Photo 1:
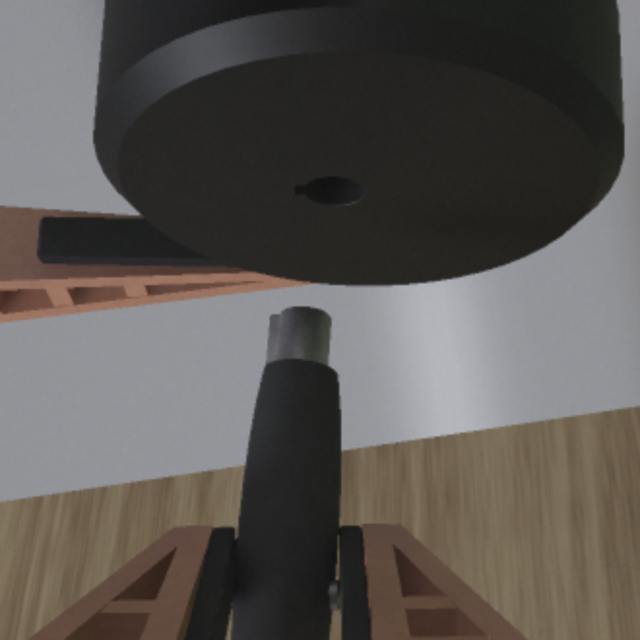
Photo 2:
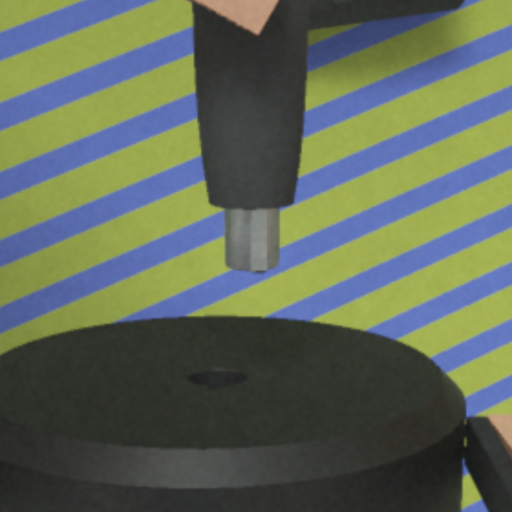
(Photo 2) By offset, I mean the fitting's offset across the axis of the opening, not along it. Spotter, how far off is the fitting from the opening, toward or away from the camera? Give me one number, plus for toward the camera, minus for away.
+2.5 mm
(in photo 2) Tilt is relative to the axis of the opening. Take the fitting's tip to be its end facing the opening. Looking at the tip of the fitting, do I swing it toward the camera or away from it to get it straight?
Toward
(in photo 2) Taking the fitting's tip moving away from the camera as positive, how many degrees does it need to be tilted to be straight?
-2°
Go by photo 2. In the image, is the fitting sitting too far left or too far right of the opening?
Right
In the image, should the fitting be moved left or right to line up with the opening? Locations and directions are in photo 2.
Left
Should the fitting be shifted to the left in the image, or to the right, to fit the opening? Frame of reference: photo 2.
It should be shifted to the left.
